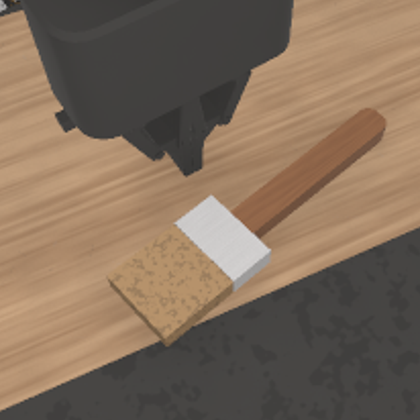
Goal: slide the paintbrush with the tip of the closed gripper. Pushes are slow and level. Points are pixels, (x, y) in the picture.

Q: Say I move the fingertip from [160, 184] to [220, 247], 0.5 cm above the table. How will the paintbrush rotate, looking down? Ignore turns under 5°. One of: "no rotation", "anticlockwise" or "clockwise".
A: anticlockwise
